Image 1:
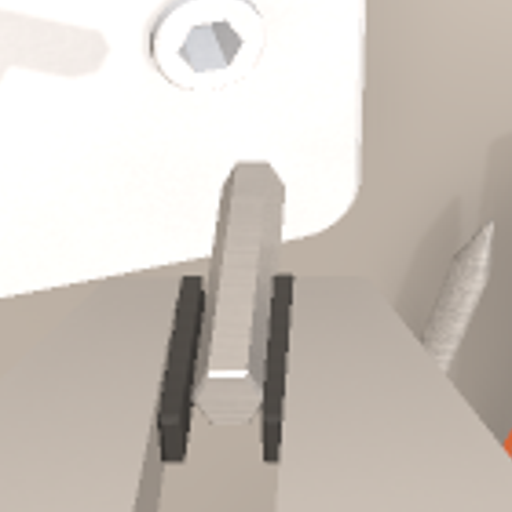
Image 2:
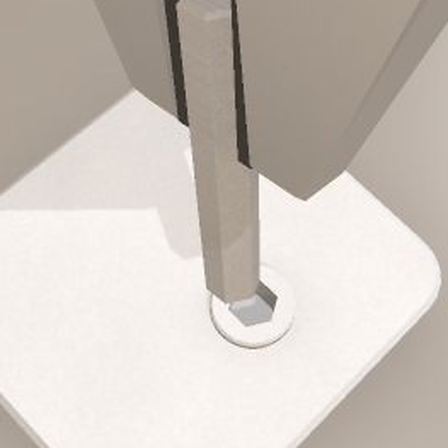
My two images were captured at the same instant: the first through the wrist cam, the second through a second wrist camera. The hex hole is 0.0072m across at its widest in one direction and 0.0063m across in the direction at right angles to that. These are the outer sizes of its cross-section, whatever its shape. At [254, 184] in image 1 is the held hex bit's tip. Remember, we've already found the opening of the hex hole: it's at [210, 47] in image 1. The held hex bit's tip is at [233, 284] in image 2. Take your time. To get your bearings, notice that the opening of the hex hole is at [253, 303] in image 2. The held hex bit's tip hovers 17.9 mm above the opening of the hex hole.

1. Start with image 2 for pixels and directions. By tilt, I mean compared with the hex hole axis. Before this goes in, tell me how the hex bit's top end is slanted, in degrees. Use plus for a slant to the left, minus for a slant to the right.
+3°

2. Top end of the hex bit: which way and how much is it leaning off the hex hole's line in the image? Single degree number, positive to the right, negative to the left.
-3°

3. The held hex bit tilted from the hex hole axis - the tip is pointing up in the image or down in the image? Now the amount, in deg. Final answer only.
22° down

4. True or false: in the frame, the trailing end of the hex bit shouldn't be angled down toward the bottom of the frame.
False

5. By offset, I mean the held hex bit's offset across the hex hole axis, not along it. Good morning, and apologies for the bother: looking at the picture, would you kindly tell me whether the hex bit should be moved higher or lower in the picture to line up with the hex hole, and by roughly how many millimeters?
Higher, by 2.8 mm

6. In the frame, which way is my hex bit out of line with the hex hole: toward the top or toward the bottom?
bottom
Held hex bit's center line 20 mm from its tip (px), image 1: [241, 293]
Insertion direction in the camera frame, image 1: [-0.31, -0.71, 0.63]
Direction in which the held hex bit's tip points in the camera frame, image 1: [-0.01, -0.58, 0.82]
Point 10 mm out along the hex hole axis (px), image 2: [256, 282]
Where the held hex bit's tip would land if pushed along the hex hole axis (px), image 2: [231, 321]
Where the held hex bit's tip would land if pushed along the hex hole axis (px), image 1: [211, 77]
